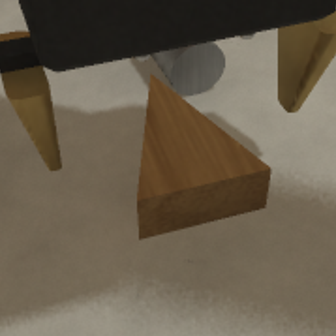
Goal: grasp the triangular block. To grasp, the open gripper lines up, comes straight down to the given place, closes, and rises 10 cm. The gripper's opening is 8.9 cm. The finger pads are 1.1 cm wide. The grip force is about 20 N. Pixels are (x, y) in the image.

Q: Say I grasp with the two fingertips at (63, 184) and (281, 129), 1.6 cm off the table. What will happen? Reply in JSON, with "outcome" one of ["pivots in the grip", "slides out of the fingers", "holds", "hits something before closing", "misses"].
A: {"outcome": "holds"}
